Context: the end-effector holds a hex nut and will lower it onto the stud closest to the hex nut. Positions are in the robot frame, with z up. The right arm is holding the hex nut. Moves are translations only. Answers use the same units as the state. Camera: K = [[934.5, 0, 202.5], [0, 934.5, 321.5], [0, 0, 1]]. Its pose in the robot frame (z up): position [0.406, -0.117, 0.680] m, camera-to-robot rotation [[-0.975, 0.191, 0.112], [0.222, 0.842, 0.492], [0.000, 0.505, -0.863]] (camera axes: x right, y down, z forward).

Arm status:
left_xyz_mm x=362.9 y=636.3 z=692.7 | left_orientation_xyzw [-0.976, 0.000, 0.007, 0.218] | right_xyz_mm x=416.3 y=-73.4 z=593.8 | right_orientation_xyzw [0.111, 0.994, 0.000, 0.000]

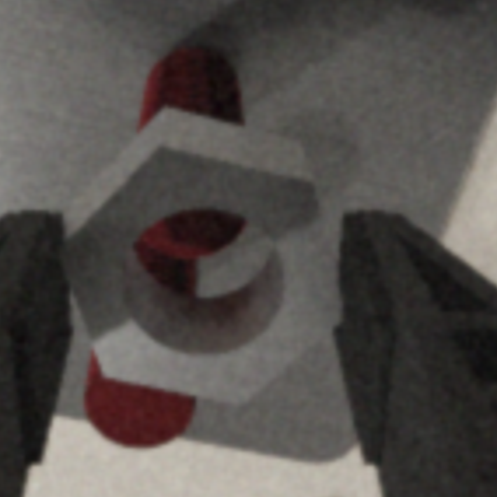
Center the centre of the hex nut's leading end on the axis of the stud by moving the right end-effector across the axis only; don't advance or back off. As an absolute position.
x=418.0 y=-73.1 z=593.8
